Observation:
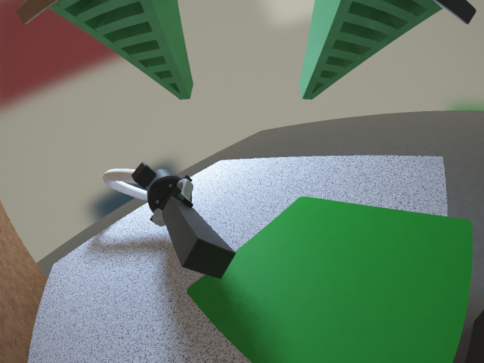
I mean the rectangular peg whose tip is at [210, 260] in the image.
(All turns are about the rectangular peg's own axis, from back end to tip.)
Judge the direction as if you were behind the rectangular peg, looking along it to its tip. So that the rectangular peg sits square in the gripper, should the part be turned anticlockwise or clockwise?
Anticlockwise
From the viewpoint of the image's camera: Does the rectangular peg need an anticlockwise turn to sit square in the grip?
No
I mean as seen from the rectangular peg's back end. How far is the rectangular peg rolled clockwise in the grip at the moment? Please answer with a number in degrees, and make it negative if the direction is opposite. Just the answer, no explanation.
11
